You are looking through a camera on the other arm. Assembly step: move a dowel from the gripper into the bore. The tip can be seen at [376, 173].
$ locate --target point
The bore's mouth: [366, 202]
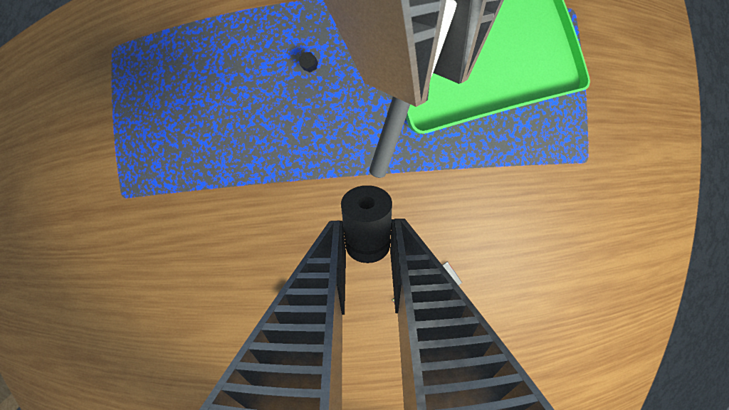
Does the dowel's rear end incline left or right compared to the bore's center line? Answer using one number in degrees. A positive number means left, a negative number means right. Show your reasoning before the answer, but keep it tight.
Tip at [376, 173]
20 mm back along its center line: [397, 113]
If it were straight, that would be at [376, 115]
The difference has a component of 21.4 px right
At about 3.79 px/mm, that's 21.4 / 3.79 = 5.6 mm
Its rear end leans asin(5.6 / 20) = 16° that way, so its tip points left
So: -16
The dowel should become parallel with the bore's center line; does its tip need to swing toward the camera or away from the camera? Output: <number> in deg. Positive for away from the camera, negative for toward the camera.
9
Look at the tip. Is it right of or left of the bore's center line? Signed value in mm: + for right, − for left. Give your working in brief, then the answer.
Tip at [376, 173], bore at [366, 202]
Gap along the axis ≈ 11.6 mm
Pushed straight in, it lands at [376, 201]
Its miss has a component of 10.4 px right
Scale that way ≈ 3.13 px/mm
Offset = 10.4 / 3.13 = 3.3 mm
So: 3.3
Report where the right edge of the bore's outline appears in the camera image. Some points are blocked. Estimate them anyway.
[375, 202]
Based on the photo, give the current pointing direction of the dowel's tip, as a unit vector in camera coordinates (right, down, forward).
[-0.26, 0.77, 0.58]
